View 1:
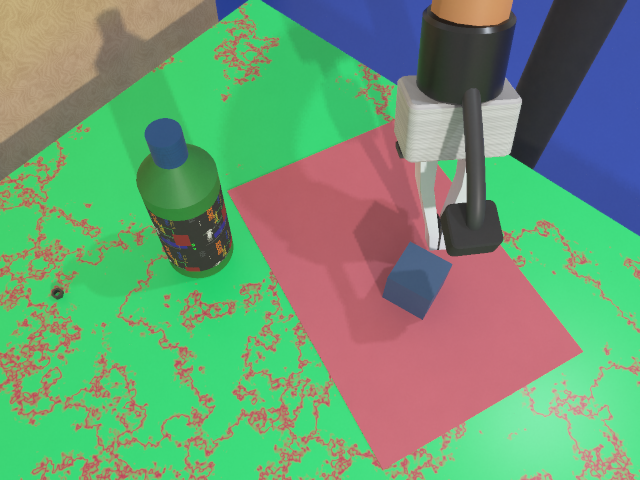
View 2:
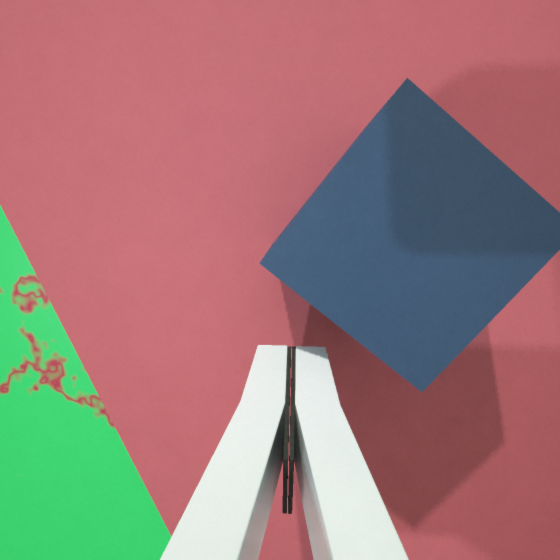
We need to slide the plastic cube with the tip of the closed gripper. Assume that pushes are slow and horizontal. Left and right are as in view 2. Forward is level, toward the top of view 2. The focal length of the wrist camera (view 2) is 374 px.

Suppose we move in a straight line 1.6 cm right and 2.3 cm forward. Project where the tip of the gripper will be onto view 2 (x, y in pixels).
(355, 286)

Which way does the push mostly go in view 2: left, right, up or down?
up

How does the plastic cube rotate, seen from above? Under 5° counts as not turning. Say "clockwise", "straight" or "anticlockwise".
straight
